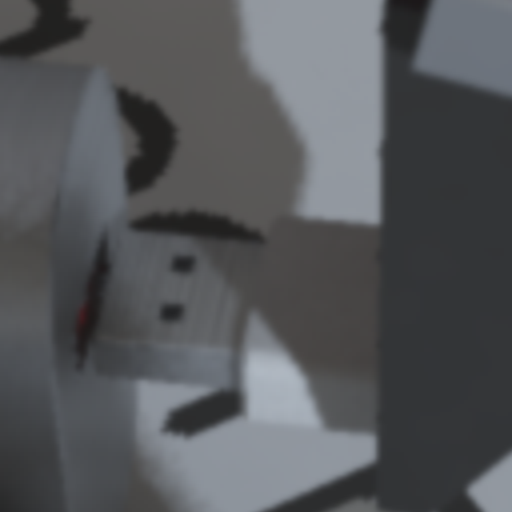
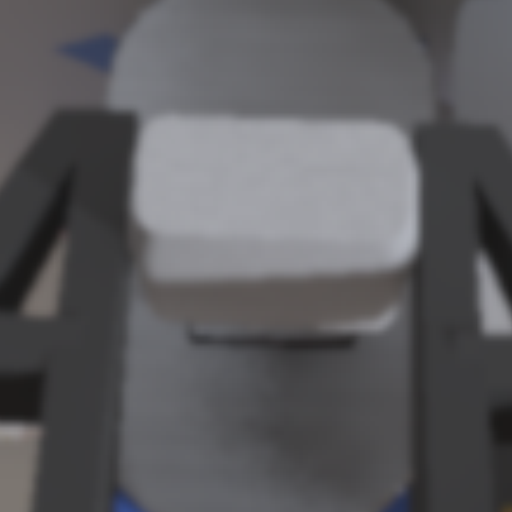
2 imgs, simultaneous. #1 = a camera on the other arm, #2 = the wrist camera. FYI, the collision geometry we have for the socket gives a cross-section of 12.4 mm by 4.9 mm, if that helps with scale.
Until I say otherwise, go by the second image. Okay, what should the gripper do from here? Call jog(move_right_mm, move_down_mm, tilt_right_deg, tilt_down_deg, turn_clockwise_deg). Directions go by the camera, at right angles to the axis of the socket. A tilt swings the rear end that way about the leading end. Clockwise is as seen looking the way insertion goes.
jog(0.0, -0.1, 0, 0, 0)

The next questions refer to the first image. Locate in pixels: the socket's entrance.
(92, 301)

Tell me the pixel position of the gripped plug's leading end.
(107, 302)

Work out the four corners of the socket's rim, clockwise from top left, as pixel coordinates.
(104, 223), (108, 268), (79, 380), (74, 336)

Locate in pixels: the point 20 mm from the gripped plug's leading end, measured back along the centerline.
(358, 327)

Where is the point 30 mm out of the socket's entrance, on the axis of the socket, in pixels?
(468, 339)

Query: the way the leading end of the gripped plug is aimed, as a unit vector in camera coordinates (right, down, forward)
[-0.99, -0.12, 0.10]

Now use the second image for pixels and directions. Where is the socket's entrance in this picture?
(272, 312)

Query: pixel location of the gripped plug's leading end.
(272, 310)

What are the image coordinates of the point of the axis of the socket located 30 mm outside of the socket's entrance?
(273, 208)

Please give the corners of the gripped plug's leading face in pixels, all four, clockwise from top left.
(195, 278), (351, 284), (350, 341), (192, 335)

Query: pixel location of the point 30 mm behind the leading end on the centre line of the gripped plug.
(273, 203)

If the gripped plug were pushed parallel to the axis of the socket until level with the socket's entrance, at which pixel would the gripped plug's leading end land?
(272, 313)

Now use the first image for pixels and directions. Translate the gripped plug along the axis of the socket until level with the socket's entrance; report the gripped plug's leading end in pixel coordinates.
(91, 300)

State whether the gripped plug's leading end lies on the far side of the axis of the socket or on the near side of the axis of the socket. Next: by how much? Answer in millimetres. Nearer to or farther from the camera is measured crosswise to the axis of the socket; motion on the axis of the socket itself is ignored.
0 mm
